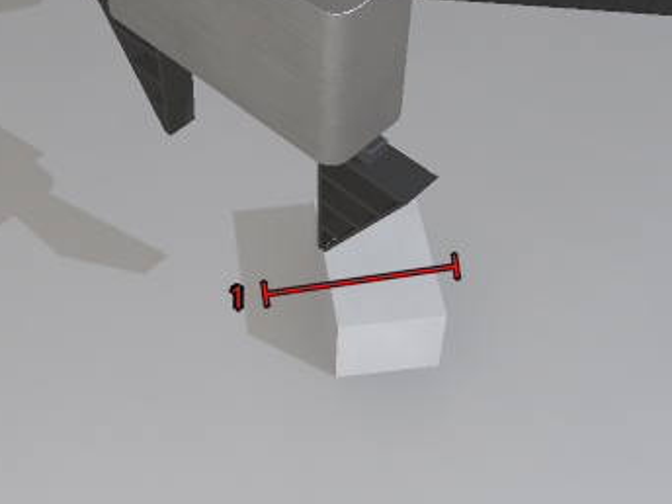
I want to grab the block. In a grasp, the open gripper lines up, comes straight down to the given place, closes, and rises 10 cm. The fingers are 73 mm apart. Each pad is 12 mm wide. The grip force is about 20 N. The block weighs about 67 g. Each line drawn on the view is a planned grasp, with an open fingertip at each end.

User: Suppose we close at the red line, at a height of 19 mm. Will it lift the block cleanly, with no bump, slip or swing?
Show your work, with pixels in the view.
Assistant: Open fingertips: (265, 294) and (455, 266)
Way in: clear.
The fingers overlap it by 13 mm from their tips.
Width at the pads: 39 mm
Once gripped, the pads press on it head-on.
Weight: about 67 g
Center of mass: (375, 280), 1 mm horizontally from the middle of where it's gripped
The pads can hold that.
Answer: Yes.
